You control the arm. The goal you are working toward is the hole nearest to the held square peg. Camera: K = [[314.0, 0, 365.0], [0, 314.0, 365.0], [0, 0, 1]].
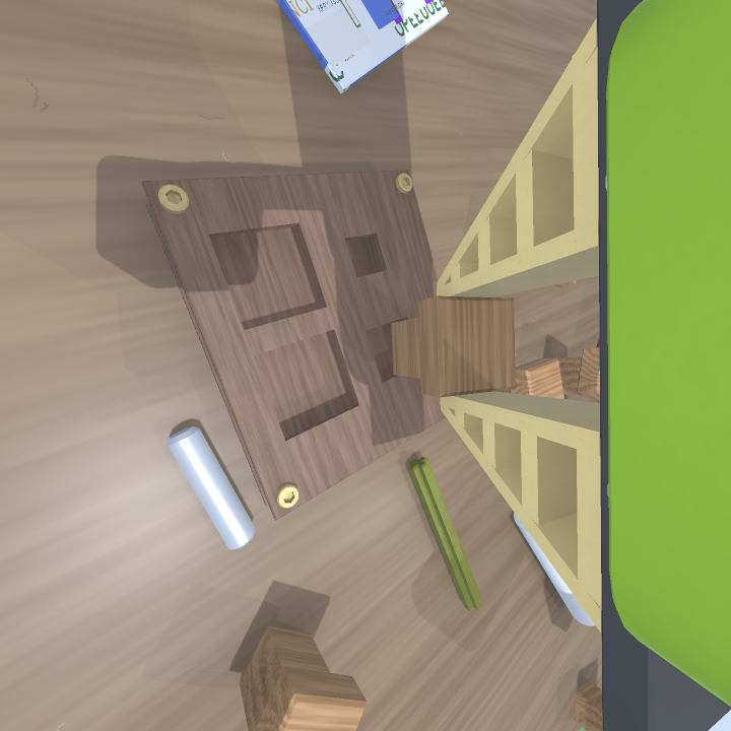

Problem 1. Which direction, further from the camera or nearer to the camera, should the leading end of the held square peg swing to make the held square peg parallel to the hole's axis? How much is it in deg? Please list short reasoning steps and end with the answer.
If it were straight, the held square peg would be seen about 40° from end-on
It's seen about 31° from end-on
Its rear end leans 40 - 31 = 9° nearer to the camera, so its leading end points further from the camera
Answer: 9° nearer

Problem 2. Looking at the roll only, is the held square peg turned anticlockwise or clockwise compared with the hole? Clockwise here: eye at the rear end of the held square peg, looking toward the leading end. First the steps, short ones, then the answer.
Across its leading end, its midline runs from [413, 323] to [415, 373]
Matched to the hole, that would run from [407, 324] to [421, 371]
So it's rolled about 16° clockwise
Answer: clockwise

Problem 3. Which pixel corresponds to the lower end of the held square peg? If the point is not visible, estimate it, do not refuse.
[414, 348]

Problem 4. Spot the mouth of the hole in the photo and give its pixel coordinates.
[395, 348]

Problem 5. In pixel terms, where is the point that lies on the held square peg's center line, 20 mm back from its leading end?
[450, 346]

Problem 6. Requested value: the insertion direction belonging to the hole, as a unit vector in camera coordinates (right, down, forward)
[-0.51, 0.03, 0.86]

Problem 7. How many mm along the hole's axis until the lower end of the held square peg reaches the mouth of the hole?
10.0 mm

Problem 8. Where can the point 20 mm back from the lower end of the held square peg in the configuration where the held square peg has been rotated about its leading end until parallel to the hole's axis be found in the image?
[458, 343]

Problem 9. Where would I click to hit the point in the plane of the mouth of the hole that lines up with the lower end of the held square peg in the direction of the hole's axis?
[397, 350]

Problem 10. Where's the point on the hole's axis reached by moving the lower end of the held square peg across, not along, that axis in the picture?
[412, 346]

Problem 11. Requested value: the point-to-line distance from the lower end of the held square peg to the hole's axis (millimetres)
1.2
